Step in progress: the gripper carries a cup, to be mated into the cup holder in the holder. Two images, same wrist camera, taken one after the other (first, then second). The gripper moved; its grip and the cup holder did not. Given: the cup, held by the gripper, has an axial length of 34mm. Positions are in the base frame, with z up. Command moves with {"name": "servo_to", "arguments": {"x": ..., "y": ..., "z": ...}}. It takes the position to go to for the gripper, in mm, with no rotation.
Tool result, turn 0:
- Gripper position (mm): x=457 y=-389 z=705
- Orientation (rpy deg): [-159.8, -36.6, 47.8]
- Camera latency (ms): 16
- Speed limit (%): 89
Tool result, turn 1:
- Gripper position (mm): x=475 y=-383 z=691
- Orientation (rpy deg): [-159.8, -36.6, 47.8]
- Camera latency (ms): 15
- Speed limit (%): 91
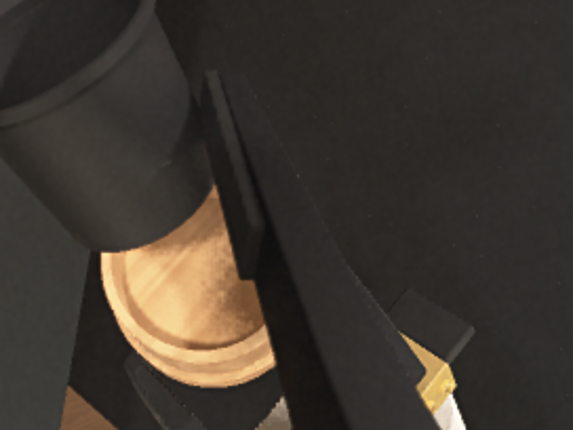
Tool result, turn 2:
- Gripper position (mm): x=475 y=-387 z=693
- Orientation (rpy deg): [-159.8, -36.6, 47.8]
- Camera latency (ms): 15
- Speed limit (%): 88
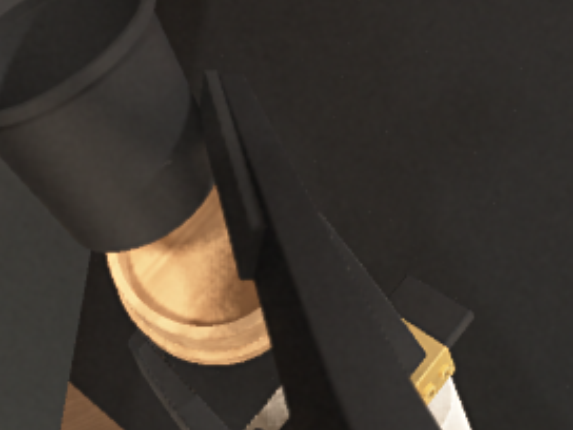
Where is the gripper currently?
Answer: x=475 y=-387 z=693
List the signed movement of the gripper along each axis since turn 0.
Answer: x=18 y=2 z=-12
